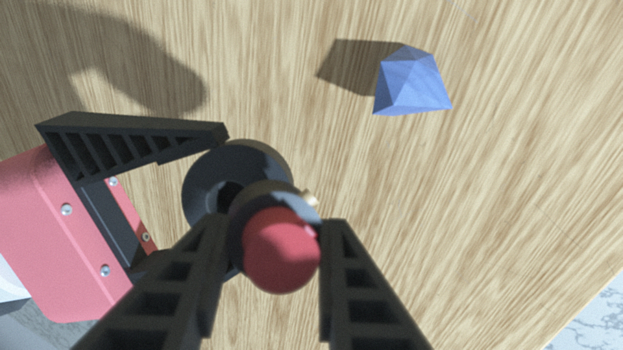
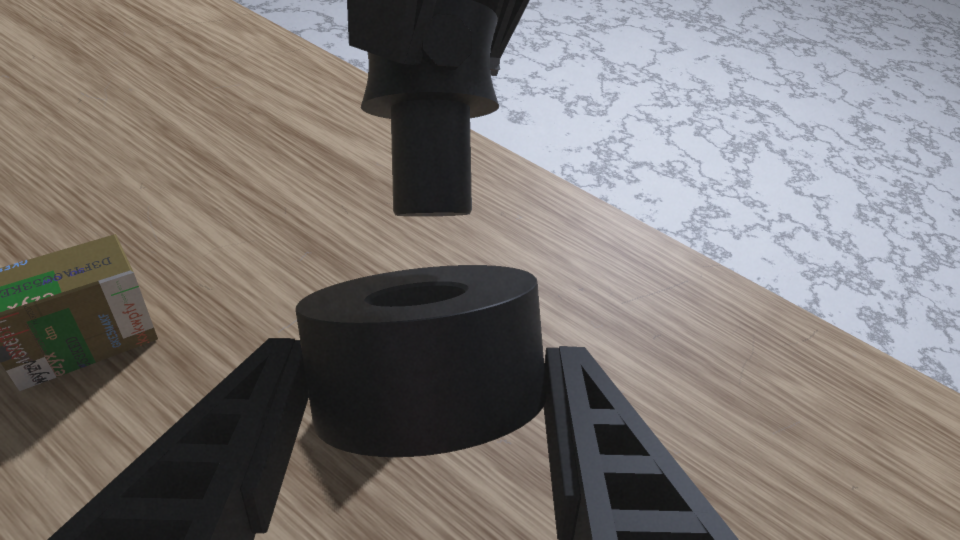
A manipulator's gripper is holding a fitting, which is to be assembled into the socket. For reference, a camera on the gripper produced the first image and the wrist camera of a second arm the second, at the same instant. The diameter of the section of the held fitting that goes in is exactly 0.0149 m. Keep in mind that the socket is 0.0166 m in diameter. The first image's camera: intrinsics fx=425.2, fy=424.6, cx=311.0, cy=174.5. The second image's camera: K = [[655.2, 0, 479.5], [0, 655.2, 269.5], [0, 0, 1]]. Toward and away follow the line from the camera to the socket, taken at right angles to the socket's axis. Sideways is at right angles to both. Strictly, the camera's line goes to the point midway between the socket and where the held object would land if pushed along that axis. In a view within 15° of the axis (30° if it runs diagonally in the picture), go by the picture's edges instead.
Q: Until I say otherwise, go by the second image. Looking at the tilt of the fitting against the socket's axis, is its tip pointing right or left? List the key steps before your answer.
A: Tip at (432, 214)
30 mm back along its center line: (429, 55)
If it were straight, that would be at (414, 50)
The difference has a component of 14.6 px right
At about 5.41 px/mm, that's 14.6 / 5.41 = 2.7 mm
Its tail end leans asin(2.7 / 30) = 5° that way, so its tip points left
Answer: left
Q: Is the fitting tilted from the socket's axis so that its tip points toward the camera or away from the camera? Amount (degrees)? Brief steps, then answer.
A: If it were straight, the fitting would be seen about 84° from end-on
It's seen about 93° from end-on
Its tail end leans 93 - 84 = 9° away from the camera, so its tip points toward the camera
Answer: toward, 9°
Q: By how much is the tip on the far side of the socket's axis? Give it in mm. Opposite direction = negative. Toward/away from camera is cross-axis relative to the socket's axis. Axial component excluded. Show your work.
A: The second image: tip at (432, 214), socket at (416, 293)
The first image: tip at (265, 204), socket at (229, 203)
Let g be the gap along the axis, d the offset away from the second image's camera, and s the offset to the right in the second image
s ≈ 4.4 mm
In the second image it looks 14.4 mm out along the axis: 0.98 g + 0.21 d = 14.4
In the first image it looks -6.8 mm out along the axis: 0.3 g - 0.85 d + 0.43 s = -6.8
Solving: g = 11.6 mm, d = 14.3 mm
Answer: 14.3
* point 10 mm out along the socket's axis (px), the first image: (224, 210)
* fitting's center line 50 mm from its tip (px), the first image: (282, 259)
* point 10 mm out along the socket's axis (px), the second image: (410, 235)
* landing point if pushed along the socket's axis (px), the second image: (439, 274)
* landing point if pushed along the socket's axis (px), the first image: (268, 196)
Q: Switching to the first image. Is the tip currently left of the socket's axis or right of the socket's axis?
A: right
